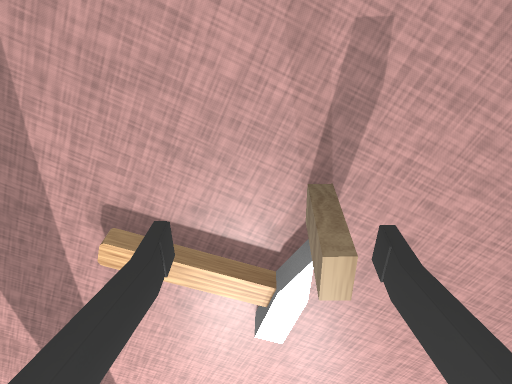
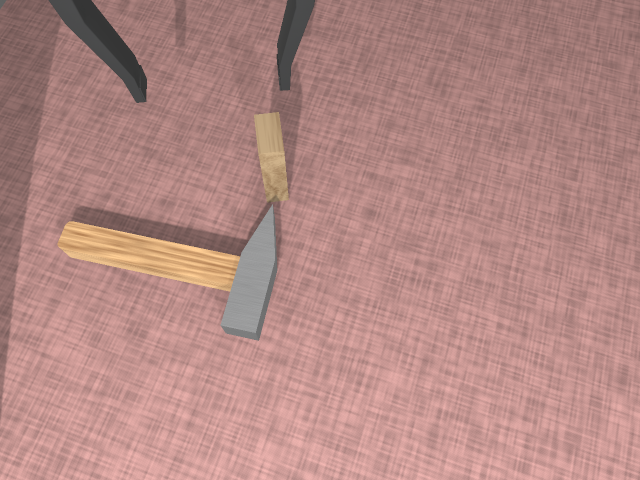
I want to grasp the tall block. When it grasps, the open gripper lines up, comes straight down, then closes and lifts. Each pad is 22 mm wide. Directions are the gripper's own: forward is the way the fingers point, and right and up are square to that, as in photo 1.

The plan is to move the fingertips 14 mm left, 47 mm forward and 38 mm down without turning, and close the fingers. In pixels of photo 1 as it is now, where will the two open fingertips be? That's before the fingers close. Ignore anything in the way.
[176, 238] and [325, 241]

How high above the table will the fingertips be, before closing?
50 mm

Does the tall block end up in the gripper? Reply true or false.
false

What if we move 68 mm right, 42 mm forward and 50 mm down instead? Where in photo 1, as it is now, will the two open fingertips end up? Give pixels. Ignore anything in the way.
[296, 259] and [446, 262]

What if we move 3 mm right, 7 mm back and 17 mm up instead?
[169, 219] and [392, 223]
